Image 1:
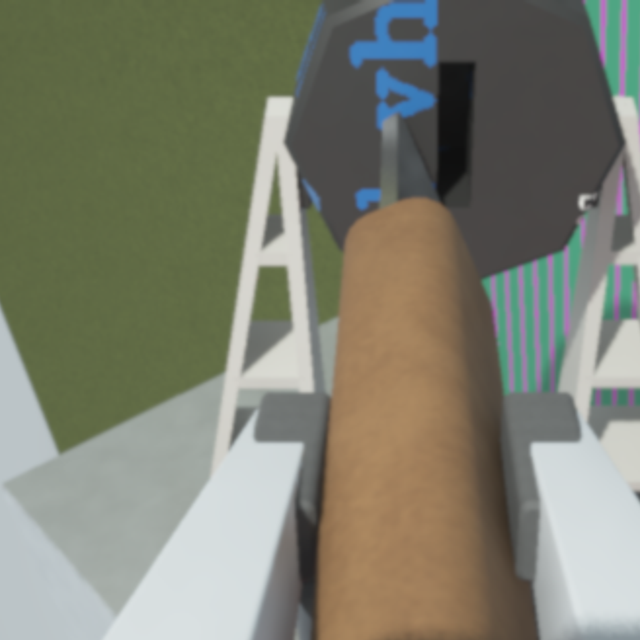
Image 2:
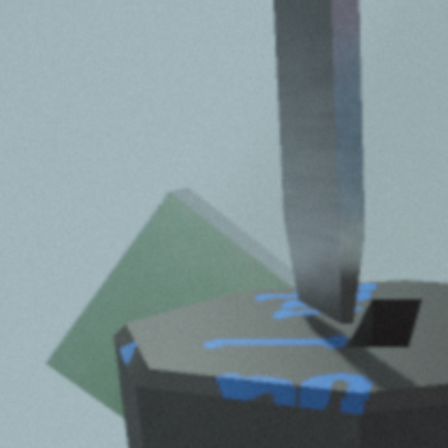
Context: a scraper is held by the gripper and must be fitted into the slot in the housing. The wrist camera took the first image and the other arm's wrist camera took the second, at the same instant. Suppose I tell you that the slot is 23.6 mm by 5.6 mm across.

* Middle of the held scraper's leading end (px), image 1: (416, 158)
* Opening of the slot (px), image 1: (455, 138)
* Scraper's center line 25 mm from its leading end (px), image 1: (419, 231)
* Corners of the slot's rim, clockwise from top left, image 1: (437, 61), (475, 61), (470, 207), (436, 207)
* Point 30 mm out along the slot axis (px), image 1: (461, 233)
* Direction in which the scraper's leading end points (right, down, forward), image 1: [-0.01, -0.63, 0.78]
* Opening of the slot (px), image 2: (388, 320)
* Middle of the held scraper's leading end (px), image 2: (324, 311)
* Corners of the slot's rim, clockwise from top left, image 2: (371, 298), (422, 298), (409, 347), (346, 347)
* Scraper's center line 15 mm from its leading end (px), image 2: (318, 146)
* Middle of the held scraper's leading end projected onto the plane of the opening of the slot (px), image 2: (324, 326)
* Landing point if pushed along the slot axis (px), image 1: (416, 154)
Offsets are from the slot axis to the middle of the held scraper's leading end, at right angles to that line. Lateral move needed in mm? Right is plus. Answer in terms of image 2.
6.2 mm
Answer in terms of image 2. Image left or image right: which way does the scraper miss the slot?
Image left
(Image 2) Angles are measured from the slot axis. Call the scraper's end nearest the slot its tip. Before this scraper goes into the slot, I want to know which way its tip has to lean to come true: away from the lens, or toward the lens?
Away from the lens
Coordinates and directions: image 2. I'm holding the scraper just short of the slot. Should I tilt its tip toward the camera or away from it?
Away from the camera.
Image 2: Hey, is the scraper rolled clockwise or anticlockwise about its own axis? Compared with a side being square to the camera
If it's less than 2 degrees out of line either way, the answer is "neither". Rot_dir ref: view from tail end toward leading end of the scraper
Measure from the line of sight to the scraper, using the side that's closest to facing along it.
Anticlockwise
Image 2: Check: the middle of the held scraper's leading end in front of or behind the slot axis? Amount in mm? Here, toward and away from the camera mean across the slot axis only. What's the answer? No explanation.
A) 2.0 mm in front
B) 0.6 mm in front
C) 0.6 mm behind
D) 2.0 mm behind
A
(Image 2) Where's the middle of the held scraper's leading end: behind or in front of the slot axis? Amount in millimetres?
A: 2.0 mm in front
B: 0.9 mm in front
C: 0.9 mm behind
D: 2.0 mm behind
A
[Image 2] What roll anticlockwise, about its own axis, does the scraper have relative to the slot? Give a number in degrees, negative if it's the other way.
23
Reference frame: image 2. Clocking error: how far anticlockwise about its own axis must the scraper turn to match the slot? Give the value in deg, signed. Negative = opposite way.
-23
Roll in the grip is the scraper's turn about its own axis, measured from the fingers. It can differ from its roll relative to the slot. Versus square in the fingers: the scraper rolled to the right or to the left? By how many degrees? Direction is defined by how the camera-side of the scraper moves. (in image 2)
Right, 23 degrees
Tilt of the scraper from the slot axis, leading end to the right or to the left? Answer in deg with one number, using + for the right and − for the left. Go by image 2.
-1
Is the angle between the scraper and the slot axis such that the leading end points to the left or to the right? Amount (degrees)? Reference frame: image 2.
Left, 1 degree
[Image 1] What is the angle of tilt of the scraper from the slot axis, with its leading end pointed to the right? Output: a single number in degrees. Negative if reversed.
-1
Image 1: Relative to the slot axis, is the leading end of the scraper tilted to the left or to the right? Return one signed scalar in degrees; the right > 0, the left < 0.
-1
